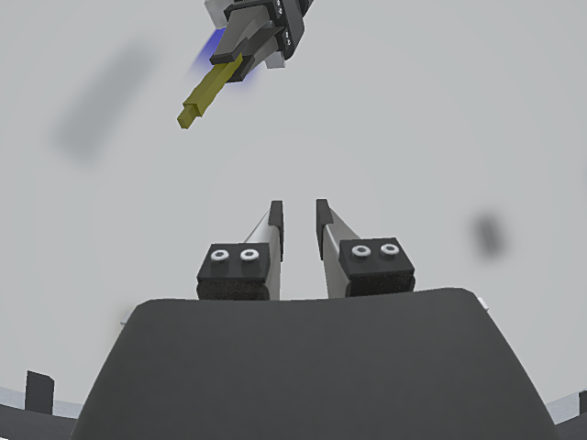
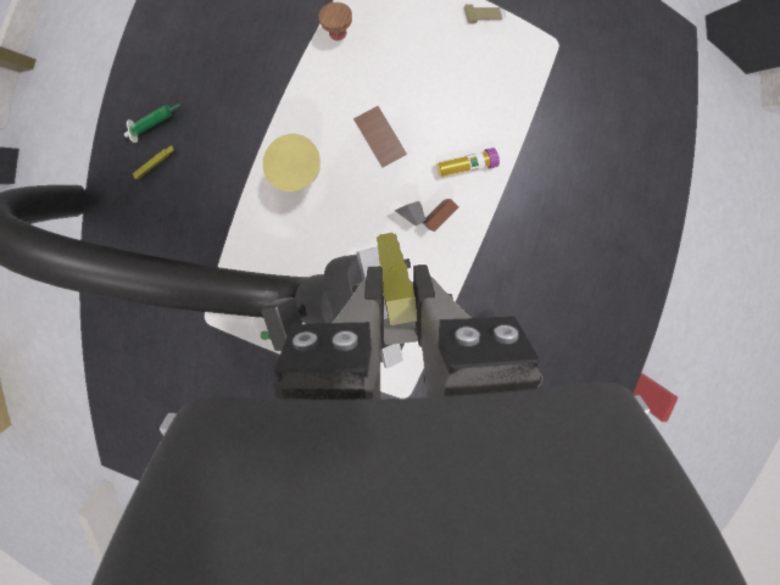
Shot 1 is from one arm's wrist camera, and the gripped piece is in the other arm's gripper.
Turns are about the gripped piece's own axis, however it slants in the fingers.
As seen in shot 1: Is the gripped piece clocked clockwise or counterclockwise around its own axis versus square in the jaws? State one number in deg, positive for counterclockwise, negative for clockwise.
-7
